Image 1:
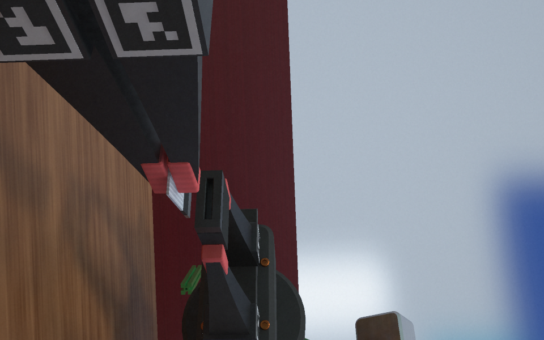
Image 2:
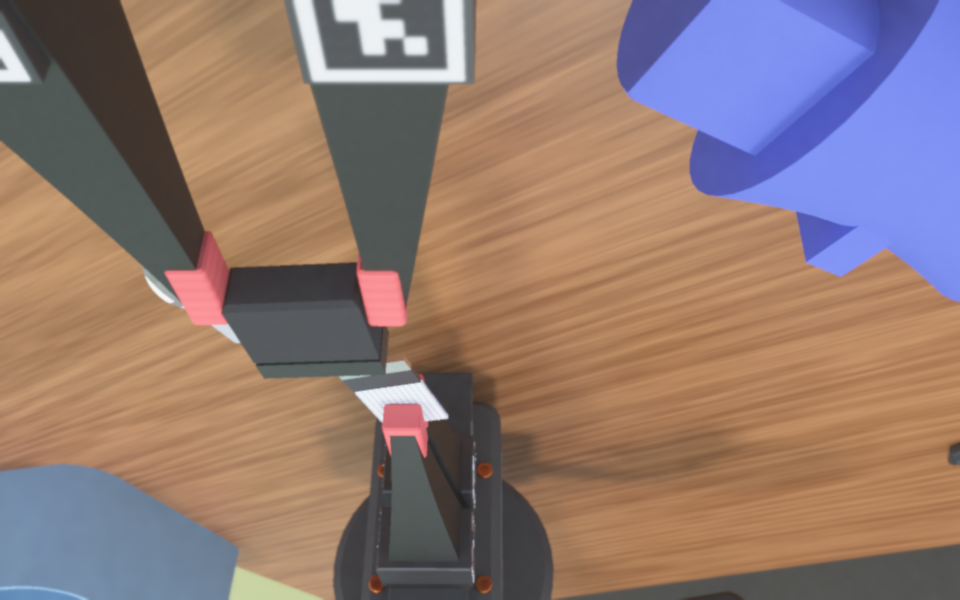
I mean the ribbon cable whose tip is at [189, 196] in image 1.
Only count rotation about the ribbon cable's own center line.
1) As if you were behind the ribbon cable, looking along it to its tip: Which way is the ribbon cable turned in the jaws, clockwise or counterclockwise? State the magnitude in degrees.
1° clockwise
